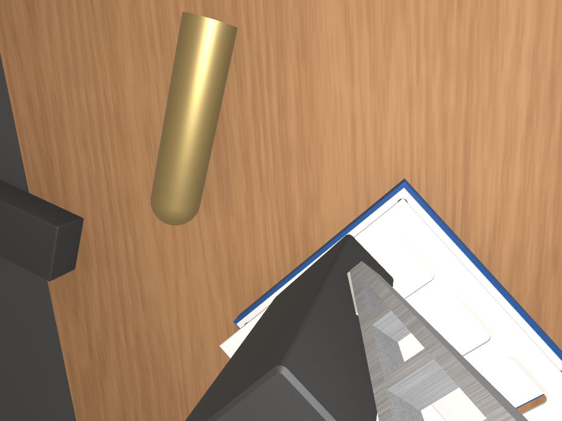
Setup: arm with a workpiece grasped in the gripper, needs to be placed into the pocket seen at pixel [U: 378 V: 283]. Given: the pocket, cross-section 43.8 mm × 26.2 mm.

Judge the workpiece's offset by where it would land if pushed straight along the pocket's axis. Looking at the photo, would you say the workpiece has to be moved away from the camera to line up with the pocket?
Yes
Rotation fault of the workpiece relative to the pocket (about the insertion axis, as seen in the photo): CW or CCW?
CCW
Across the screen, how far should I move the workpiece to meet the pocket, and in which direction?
17 mm to the right
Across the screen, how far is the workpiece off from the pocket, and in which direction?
17 mm to the left
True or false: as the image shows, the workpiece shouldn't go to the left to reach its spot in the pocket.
True
